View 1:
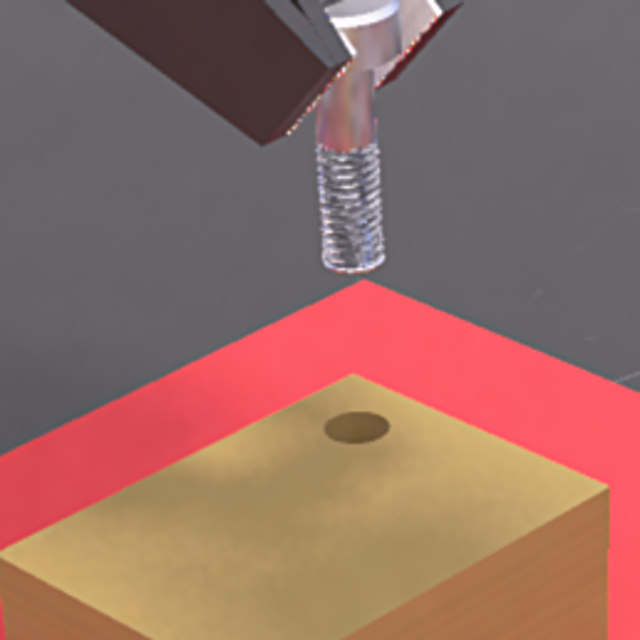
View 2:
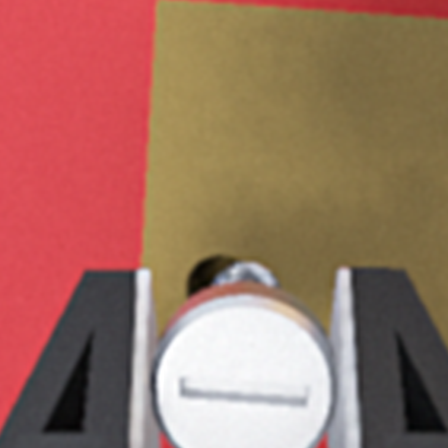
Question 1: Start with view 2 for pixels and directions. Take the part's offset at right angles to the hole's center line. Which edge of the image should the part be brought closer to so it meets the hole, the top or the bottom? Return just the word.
bottom

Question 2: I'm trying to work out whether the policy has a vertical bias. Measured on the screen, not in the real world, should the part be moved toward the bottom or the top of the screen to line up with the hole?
Bottom

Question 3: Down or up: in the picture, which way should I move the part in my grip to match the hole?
down

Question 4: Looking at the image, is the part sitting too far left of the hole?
No
